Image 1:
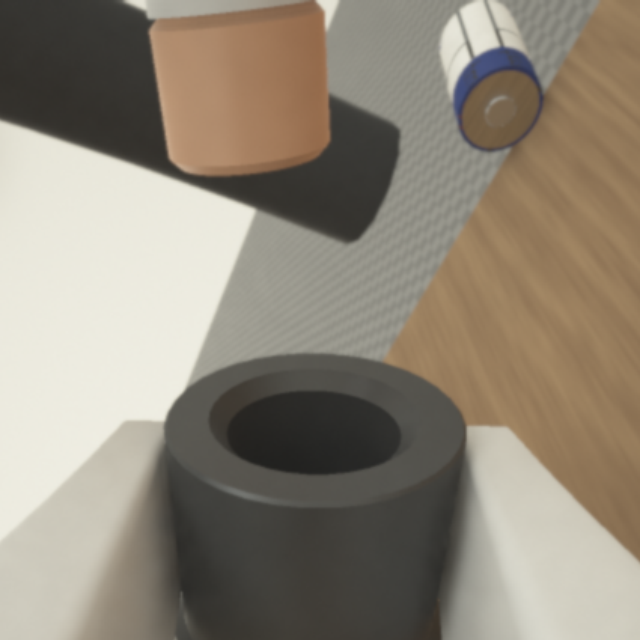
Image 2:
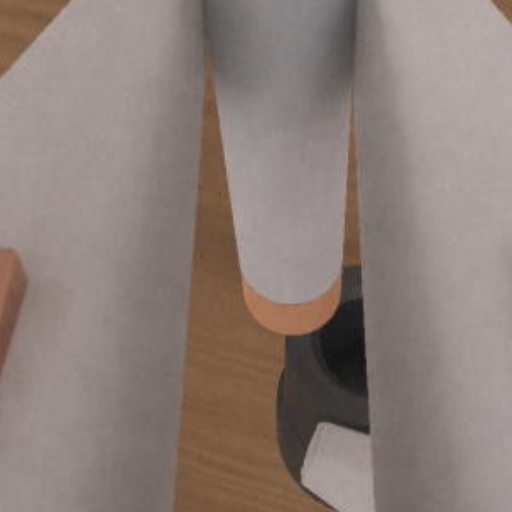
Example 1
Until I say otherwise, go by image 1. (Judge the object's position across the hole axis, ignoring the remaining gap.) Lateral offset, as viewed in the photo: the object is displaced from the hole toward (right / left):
Left
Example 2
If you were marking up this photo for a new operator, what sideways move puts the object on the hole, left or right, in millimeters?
Right, 6.9 mm
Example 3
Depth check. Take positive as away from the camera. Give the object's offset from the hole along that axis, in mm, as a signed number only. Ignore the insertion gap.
+14.1
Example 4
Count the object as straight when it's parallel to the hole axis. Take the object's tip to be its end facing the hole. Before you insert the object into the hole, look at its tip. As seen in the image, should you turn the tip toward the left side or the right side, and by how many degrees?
The left side, 5 degrees
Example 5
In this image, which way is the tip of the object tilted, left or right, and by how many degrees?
Right, 5 degrees
